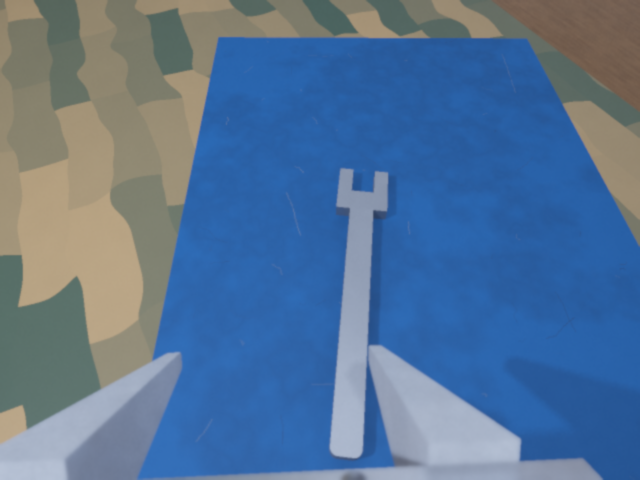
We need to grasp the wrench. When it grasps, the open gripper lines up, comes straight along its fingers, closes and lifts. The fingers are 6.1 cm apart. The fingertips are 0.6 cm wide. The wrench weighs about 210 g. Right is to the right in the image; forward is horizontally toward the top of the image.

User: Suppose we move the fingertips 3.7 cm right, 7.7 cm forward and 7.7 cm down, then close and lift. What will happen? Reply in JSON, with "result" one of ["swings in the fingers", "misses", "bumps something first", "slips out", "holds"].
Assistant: {"result": "holds"}
